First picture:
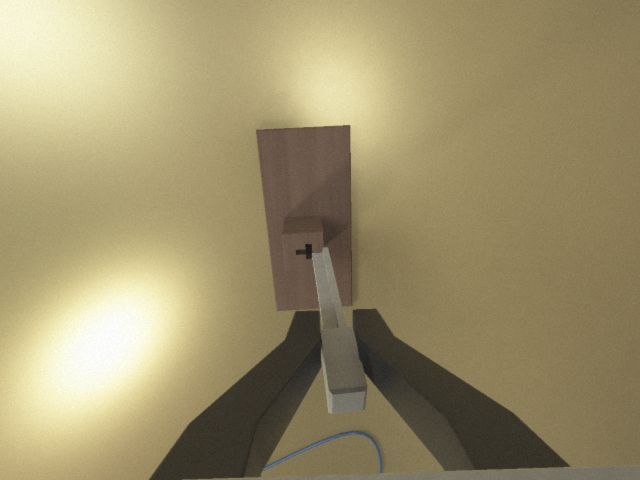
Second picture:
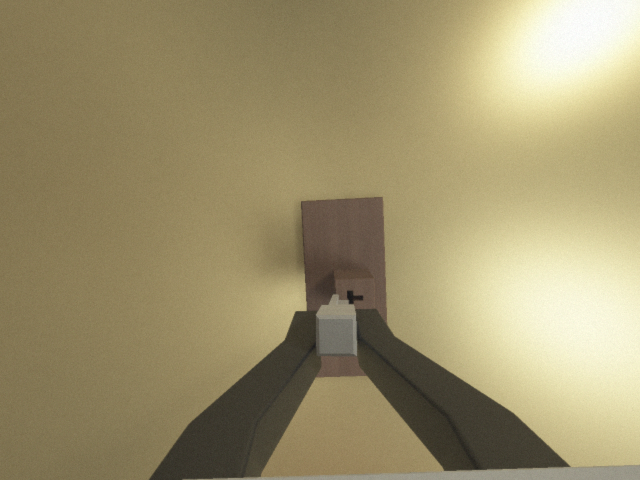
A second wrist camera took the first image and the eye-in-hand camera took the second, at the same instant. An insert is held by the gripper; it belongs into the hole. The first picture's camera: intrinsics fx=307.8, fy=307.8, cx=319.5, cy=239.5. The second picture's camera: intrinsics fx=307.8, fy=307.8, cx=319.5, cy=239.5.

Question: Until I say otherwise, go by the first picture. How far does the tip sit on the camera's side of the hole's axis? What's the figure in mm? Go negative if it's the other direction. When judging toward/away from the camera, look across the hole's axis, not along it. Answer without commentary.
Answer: 0

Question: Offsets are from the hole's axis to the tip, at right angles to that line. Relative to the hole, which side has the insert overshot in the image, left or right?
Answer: Right

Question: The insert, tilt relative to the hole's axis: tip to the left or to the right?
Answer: left

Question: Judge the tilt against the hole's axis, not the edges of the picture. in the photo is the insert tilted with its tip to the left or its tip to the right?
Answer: left

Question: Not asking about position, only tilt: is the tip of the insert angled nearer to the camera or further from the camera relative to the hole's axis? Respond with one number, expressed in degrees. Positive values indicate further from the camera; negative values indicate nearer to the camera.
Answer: -9.7

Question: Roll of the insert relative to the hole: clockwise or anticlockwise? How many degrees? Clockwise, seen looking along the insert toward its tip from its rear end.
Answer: clockwise, 1.4°
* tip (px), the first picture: (320, 254)
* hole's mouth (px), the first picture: (304, 251)
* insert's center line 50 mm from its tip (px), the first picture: (333, 325)
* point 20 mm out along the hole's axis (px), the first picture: (304, 268)
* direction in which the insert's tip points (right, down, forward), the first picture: [-0.10, -0.51, 0.86]
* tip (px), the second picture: (340, 302)
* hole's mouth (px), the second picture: (355, 298)
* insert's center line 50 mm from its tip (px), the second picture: (338, 317)
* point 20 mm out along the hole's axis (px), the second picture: (358, 309)
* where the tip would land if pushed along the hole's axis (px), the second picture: (340, 299)
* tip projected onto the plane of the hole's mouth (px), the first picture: (319, 250)
